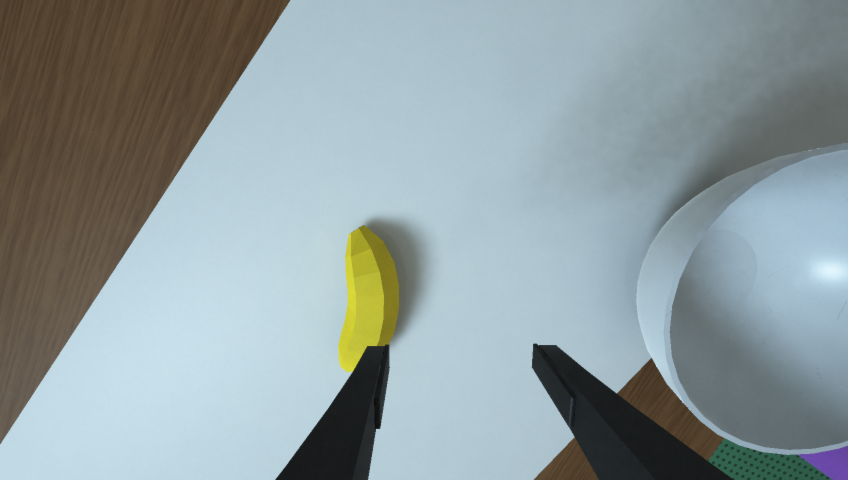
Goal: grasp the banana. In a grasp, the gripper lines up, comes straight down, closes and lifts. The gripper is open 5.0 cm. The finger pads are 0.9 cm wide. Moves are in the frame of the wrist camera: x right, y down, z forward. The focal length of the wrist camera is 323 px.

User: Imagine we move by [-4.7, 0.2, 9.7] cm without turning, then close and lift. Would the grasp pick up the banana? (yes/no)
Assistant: yes
